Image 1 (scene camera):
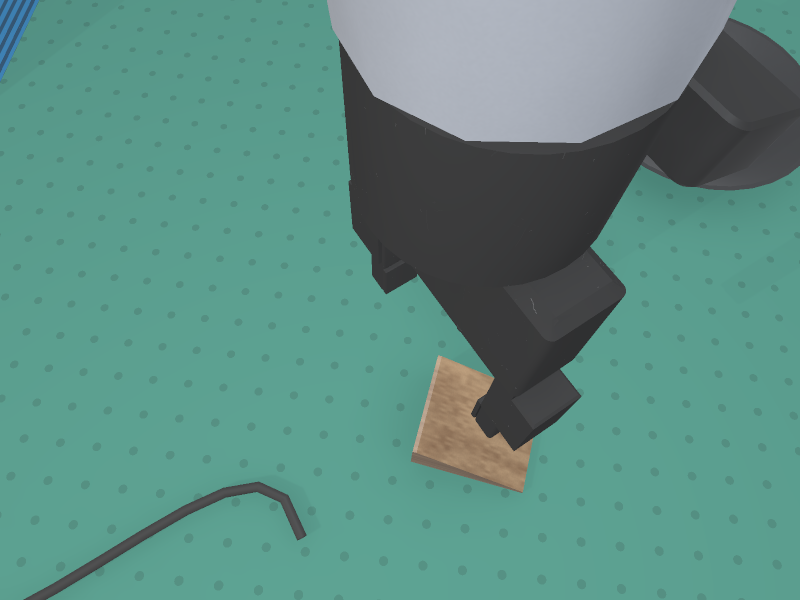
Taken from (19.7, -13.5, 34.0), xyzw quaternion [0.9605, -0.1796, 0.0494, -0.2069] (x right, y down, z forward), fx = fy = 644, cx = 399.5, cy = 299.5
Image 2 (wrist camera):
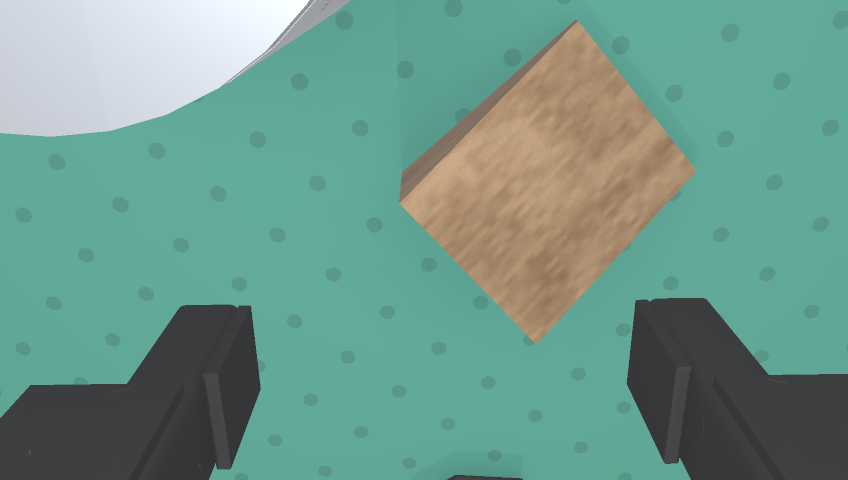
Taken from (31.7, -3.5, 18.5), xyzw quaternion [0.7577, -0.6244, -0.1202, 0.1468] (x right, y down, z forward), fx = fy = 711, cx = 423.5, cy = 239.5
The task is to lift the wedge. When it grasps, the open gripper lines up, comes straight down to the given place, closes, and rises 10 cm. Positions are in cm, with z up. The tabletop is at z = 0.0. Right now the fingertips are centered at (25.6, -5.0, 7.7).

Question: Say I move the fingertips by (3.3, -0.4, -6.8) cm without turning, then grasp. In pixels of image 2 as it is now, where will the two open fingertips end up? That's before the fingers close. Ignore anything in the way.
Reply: (346, 95) and (610, 91)

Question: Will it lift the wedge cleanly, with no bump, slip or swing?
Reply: No.
